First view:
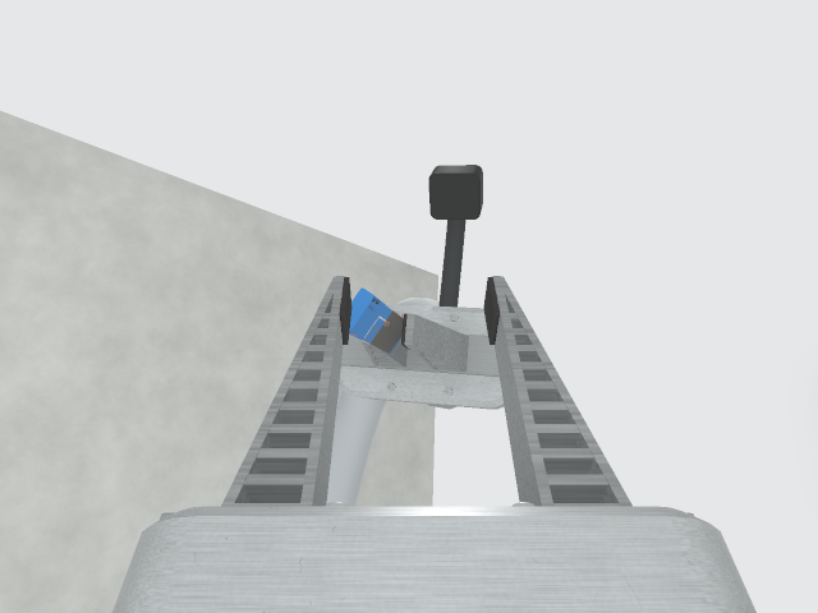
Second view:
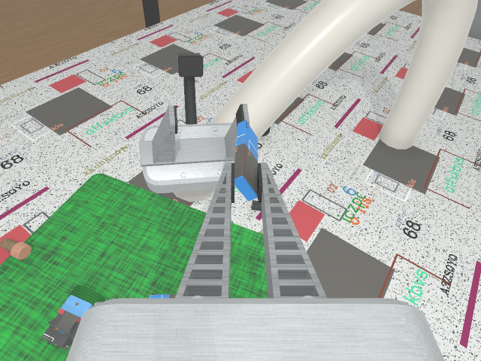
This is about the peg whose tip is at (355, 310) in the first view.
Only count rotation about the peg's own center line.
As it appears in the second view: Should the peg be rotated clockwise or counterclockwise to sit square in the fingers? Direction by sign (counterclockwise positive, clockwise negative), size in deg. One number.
-30.4

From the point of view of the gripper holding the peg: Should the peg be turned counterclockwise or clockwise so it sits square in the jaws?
Clockwise
